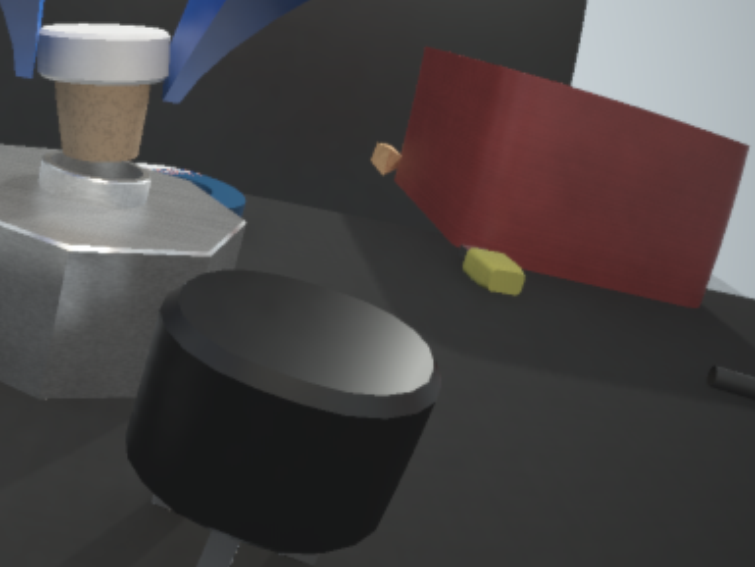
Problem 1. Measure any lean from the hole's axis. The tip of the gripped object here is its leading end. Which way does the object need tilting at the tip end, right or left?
Left
